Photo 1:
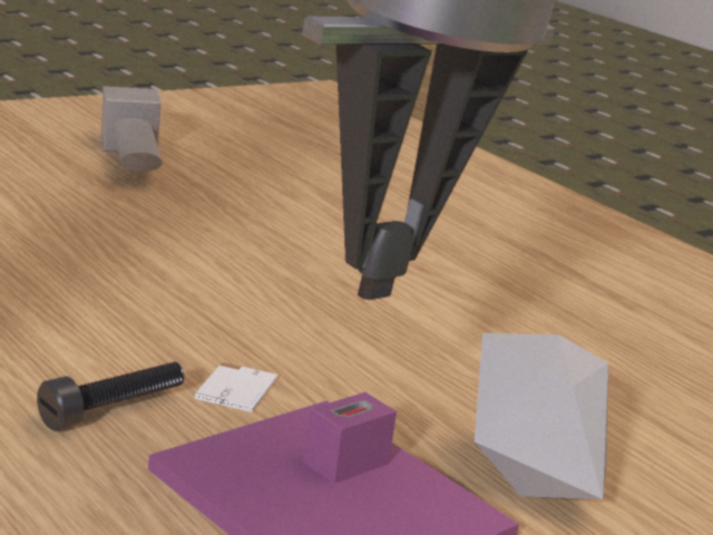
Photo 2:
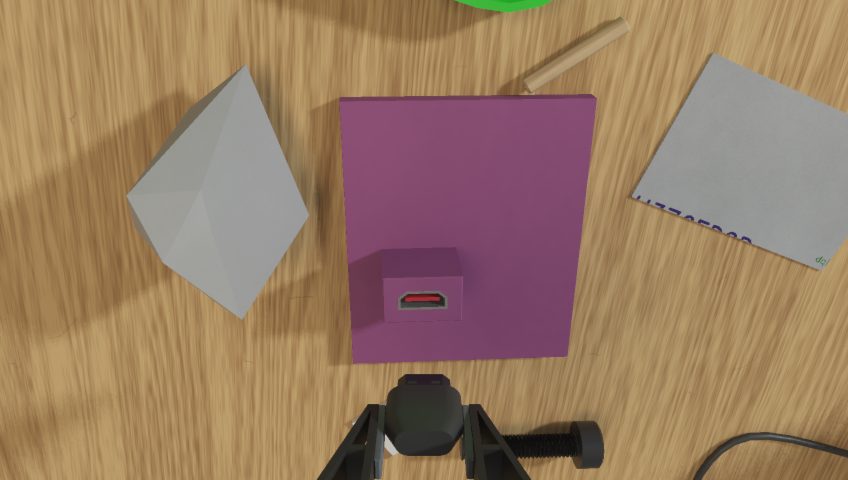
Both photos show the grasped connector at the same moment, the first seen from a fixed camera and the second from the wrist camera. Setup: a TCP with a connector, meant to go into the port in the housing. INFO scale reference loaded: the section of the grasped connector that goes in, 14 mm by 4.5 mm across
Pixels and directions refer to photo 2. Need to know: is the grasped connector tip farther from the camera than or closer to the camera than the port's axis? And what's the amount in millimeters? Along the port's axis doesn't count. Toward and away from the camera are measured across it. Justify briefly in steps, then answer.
Photo 2: tip at (423, 380), port at (422, 300)
Photo 1: tip at (375, 296), port at (353, 409)
Let g be the gap along the axis, d the offset away from photo 2's camera, and s the offset to the right in photo 2
s ≈ -2.1 mm
In photo 2 it looks 21.4 mm out along the axis: 0.51 g + 0.86 d + 0.01 s = 21.4
In photo 1 it looks 39.2 mm out along the axis: 0.89 g + 0.29 d - 0.36 s = 39.2
Solving: g = 43.5 mm, d = -0.9 mm
Answer: closer, 0.9 mm
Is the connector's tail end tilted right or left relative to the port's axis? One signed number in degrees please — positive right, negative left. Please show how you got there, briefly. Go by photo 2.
Tip at (423, 380)
20 mm back along its center line: (423, 426)
If it were straight, that would be at (428, 431)
The difference has a component of 4.3 px left
At about 4.14 px/mm, that's 4.3 / 4.14 = 1.0 mm
Its tail end leans asin(1.0 / 20) = 3° that way, so its tip points right
Answer: -3
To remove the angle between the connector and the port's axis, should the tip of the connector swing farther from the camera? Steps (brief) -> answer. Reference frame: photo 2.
If it were straight, the connector would be seen about 37° from end-on
It's seen about 33° from end-on
Its tail end leans 37 - 33 = 4° closer to the camera, so its tip points farther from the camera
Answer: no
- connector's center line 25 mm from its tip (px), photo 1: (392, 229)
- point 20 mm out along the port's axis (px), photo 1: (360, 358)
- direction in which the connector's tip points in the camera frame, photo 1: [-0.21, 0.90, 0.39]
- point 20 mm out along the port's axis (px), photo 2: (426, 334)
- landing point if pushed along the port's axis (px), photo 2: (416, 298)
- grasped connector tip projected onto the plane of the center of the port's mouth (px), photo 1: (360, 408)
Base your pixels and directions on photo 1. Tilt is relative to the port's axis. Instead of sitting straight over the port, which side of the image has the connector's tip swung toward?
Left
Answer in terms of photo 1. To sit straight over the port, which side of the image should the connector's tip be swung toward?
Right
